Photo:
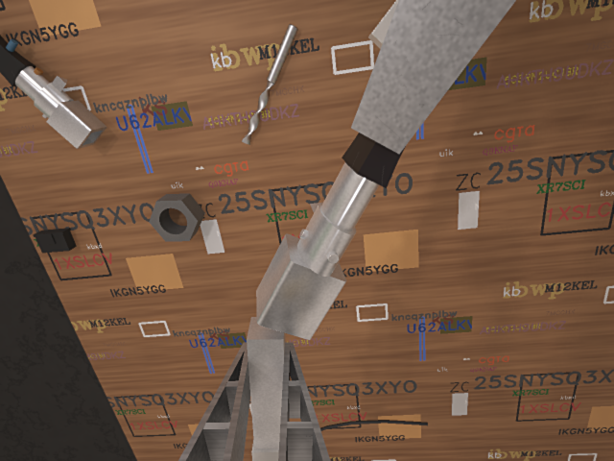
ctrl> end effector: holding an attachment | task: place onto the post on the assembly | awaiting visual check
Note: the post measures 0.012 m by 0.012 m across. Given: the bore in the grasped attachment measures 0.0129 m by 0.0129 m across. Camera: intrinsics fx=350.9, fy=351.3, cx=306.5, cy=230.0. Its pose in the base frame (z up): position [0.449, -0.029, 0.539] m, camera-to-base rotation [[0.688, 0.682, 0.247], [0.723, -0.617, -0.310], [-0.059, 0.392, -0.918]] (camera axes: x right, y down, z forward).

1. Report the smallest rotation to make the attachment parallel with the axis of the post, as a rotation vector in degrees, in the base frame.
[2, 2, 26]
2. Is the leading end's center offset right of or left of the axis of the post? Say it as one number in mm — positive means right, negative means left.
5.4
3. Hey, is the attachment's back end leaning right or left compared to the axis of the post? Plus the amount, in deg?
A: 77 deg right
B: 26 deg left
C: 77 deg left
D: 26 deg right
D
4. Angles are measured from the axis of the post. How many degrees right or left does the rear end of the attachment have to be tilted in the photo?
26° left.
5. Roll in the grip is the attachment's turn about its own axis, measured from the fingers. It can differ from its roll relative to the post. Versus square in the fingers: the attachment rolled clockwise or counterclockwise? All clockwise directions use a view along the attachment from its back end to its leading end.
counterclockwise
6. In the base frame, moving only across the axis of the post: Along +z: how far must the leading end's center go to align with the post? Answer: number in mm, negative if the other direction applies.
0.5
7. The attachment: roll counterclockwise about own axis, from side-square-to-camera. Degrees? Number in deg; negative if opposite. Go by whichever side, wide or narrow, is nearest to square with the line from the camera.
22
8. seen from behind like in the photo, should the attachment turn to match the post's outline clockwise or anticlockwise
clockwise
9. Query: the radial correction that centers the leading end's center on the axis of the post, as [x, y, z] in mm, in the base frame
[-3.7, -3.9, 0.5]
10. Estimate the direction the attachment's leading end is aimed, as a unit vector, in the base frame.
[0.34, -0.94, 0.05]
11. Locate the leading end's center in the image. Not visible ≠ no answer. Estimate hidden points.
x=282, y=314
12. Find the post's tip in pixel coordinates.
x=266, y=327
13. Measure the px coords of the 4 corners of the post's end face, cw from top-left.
x=251, y=316, x=284, y=316, x=283, y=339, x=246, y=339
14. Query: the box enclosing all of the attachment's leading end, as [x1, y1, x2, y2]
[255, 289, 311, 341]
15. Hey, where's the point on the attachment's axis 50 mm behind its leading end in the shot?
x=356, y=183
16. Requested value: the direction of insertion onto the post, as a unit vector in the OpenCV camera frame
[-0.01, 0.92, 0.38]
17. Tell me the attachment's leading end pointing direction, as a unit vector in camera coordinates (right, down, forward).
[-0.45, 0.83, 0.33]
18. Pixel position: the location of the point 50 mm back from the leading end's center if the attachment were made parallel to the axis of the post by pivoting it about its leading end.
x=278, y=165
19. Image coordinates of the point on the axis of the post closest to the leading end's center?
x=266, y=314
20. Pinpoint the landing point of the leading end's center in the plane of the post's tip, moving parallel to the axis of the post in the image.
x=282, y=327
